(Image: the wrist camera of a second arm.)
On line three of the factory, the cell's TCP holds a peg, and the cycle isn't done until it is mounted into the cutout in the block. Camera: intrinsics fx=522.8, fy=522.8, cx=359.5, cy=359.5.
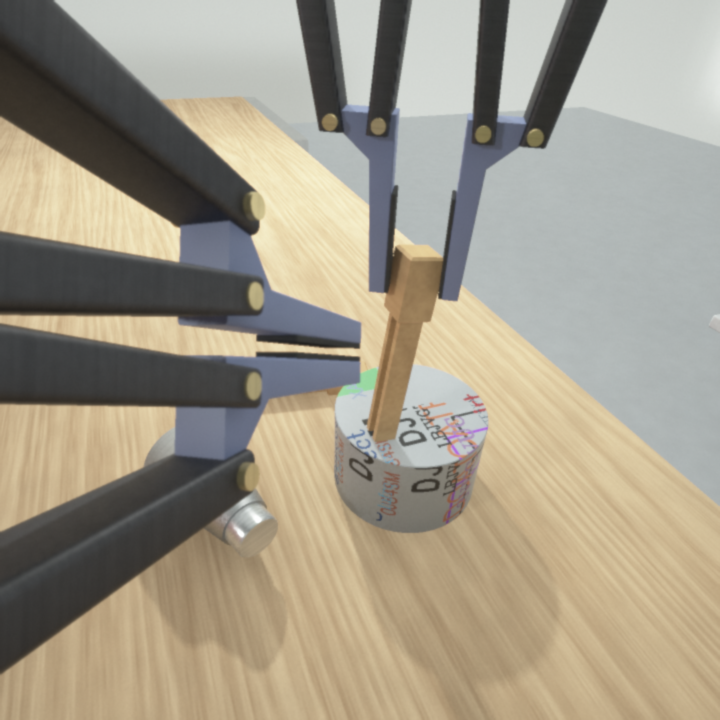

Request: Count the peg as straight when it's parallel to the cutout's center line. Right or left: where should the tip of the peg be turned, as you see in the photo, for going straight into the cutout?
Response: right
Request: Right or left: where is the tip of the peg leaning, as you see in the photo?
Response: left
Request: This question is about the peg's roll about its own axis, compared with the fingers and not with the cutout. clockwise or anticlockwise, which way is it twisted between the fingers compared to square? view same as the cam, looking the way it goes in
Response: anticlockwise
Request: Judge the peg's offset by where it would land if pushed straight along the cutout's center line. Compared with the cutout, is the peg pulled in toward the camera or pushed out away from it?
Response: Pulled in
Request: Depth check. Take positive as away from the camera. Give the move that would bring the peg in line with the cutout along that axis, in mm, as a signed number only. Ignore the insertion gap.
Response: +6.0
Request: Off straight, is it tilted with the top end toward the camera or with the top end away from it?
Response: Top away
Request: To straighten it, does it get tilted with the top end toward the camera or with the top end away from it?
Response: Top toward
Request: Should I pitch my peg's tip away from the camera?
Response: Yes.
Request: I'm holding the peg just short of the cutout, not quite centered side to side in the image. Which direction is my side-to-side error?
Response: Rightward.
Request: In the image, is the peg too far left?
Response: No
